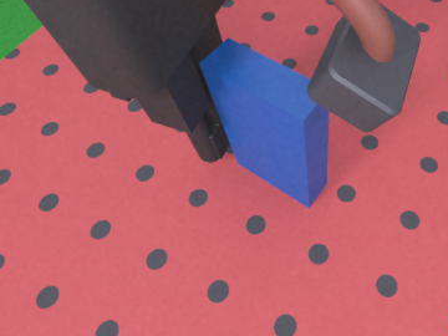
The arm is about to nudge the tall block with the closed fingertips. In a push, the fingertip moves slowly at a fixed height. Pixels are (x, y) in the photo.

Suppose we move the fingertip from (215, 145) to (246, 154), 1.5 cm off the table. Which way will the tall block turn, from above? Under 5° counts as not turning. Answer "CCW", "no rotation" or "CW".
no rotation
